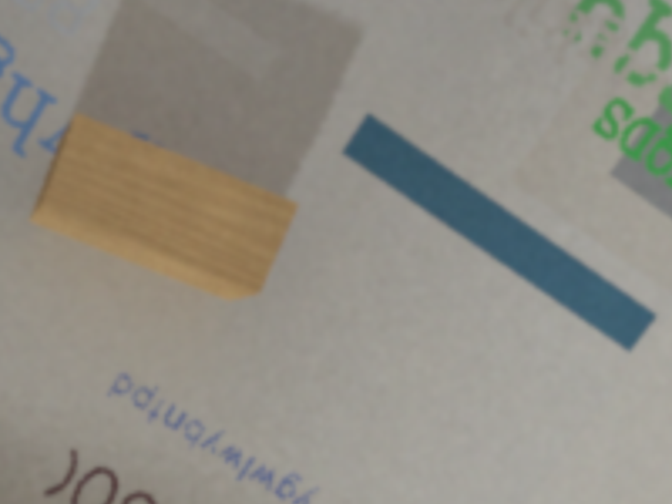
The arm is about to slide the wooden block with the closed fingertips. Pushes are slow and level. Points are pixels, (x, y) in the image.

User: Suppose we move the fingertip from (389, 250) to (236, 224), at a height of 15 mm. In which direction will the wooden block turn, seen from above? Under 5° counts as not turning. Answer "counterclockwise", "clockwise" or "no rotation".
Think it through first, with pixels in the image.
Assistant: In the image, it goes mostly left.
The center of mass is at (157, 212).
The push's line passes through the center of mass.
Pushing left, through the center of mass, slides it with almost no turn.
Answer: no rotation
